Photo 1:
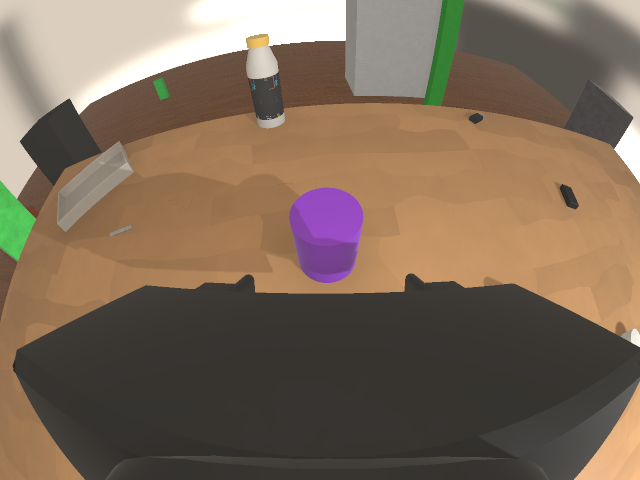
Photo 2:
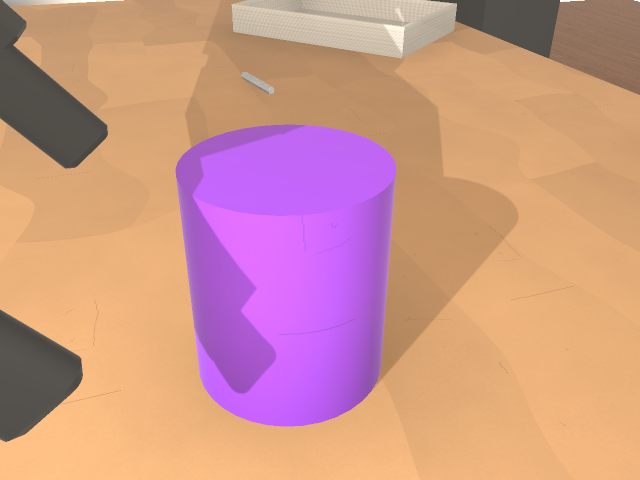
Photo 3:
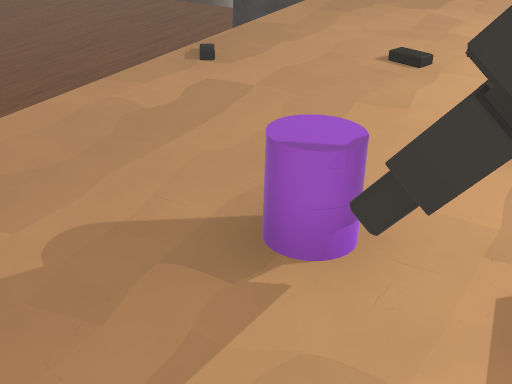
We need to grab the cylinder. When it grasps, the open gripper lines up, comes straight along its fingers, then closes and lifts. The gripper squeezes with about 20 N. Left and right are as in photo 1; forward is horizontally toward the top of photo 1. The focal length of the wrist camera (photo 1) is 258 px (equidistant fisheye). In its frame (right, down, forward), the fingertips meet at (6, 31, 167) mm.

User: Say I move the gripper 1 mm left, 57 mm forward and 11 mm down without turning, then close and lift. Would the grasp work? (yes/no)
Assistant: yes

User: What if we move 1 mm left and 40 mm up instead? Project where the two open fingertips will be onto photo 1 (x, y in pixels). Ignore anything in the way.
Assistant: (236, 259) and (420, 257)

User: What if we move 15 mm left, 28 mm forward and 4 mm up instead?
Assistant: (238, 248) and (378, 248)

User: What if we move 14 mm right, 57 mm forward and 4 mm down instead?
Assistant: (283, 221) and (408, 221)

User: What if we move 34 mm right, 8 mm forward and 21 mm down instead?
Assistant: (308, 287) and (436, 284)

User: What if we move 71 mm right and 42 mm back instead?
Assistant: (364, 349) and (501, 333)

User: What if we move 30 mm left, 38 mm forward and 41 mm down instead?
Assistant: (239, 265) and (351, 265)

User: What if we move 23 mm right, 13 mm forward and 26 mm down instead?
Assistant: (294, 284) and (420, 282)

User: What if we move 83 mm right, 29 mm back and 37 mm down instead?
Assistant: (374, 339) and (486, 327)
